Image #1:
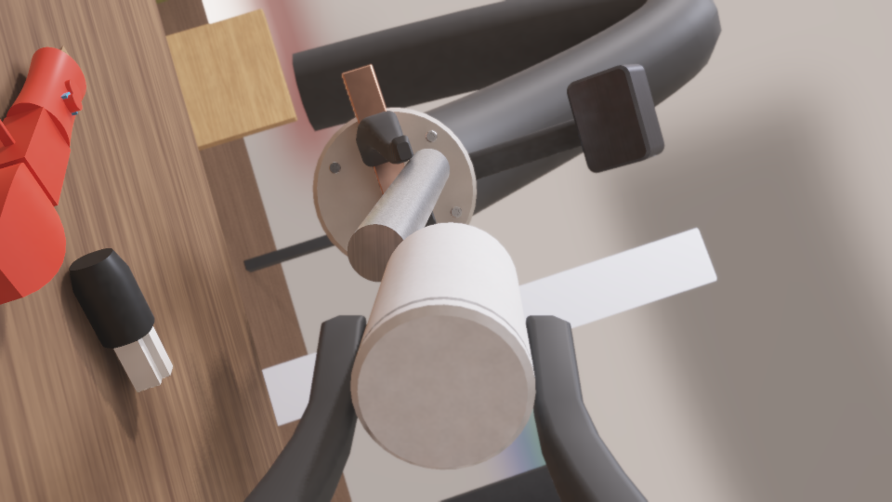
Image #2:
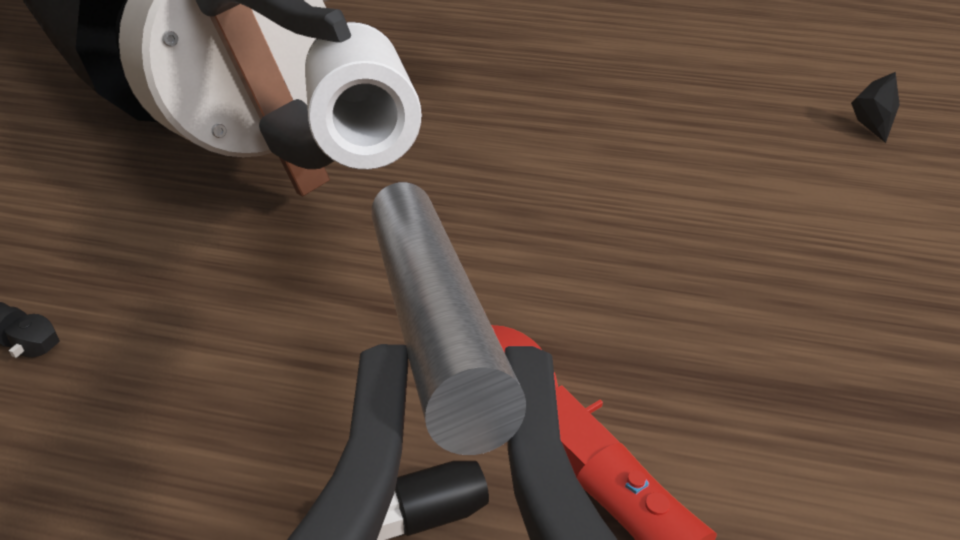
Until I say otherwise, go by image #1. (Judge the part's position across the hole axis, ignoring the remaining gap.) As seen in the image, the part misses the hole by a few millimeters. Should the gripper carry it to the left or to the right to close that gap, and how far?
To the right, 17.2 mm
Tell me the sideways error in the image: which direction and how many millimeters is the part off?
Left, 17.2 mm
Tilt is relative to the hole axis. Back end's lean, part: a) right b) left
a
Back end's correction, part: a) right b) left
b
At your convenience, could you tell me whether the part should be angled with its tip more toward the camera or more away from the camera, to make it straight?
Toward
